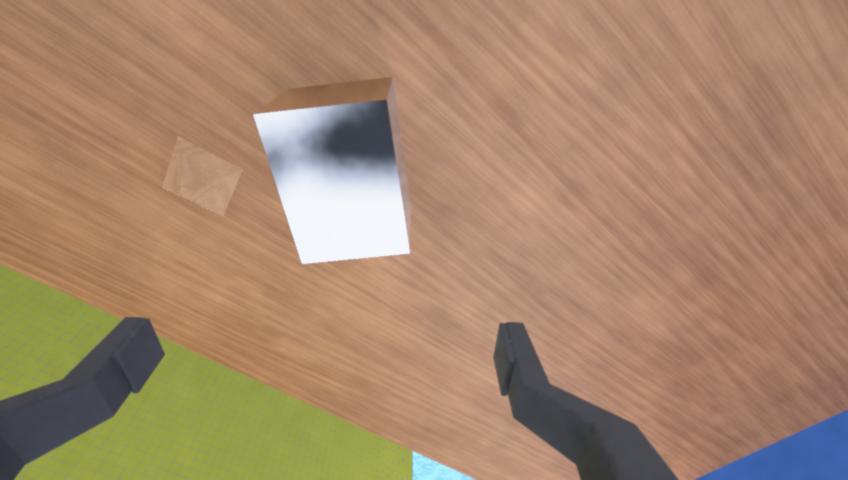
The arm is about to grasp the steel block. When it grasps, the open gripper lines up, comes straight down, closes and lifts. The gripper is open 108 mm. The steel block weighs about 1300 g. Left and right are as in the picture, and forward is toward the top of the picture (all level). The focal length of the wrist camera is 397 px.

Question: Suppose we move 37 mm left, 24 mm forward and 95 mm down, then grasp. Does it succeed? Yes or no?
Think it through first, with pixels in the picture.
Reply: Open fingertips: (171, 158) and (393, 164)
Their height above the table: 12 mm
Way in: a finger hits the steel block at (392, 177).
Answer: No

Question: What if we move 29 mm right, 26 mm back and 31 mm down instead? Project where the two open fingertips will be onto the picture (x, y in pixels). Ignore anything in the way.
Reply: (291, 325) and (545, 329)

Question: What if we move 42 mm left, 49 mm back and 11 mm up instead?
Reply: (73, 458) and (375, 458)

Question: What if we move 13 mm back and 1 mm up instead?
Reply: (170, 365) and (492, 368)

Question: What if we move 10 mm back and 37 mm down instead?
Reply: (216, 286) and (478, 291)
